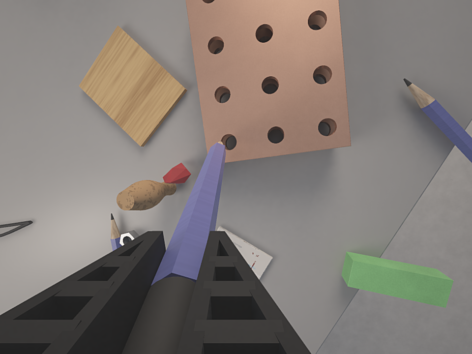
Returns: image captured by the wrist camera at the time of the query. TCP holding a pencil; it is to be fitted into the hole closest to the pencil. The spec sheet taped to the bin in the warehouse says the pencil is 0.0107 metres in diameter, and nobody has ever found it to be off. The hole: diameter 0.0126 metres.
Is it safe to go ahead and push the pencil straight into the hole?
No. Swing the pencil's back end 10° left and 17° up in the image, pivoting on its leading end. Shift the pencil 5.1 mm right. Then push it straight in.
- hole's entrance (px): (228, 142)
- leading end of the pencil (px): (220, 141)
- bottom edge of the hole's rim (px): (228, 150)
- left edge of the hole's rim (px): (220, 142)
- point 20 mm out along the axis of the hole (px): (222, 140)
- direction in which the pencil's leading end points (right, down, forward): [0.00, -0.39, 0.92]
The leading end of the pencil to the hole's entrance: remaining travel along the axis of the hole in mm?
Can't tell exactly from nearly end-on: about 0 to 10 mm. A side view would settle it.
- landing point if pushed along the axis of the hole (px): (222, 141)
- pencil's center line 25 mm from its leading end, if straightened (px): (211, 138)
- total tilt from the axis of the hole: 20°
